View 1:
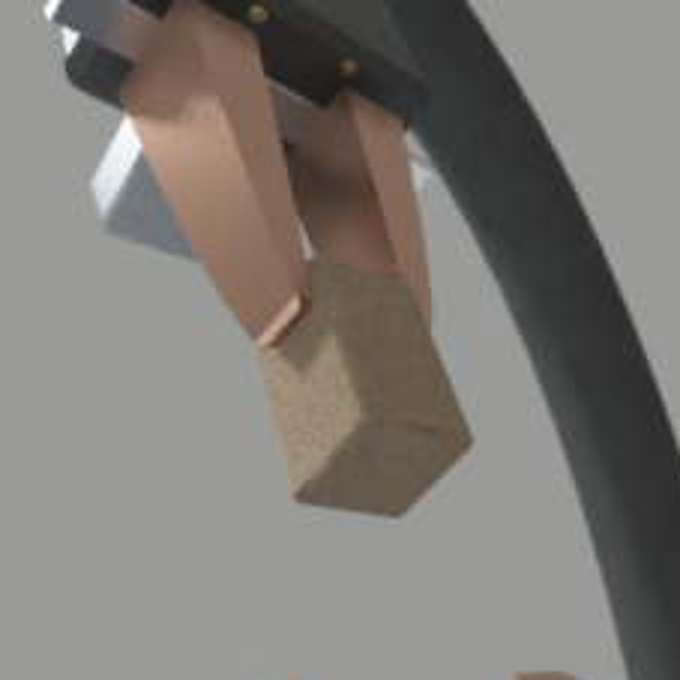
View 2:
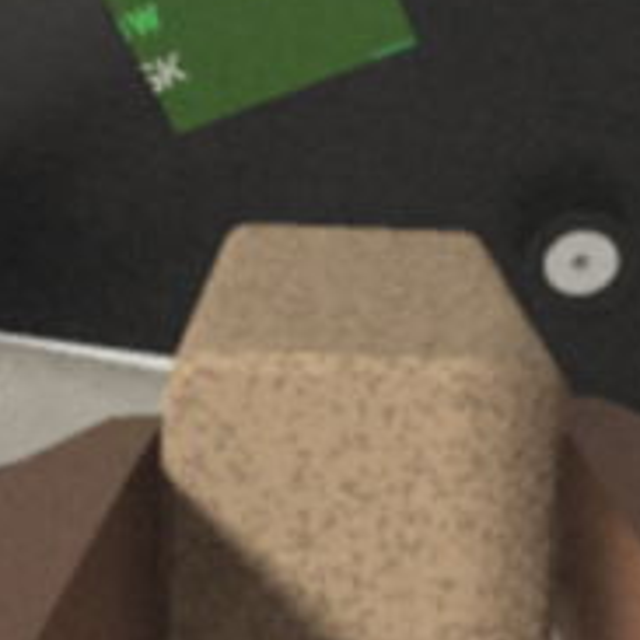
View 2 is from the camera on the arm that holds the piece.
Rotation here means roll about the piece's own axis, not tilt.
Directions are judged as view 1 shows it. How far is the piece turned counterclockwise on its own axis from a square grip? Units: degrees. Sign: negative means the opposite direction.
4
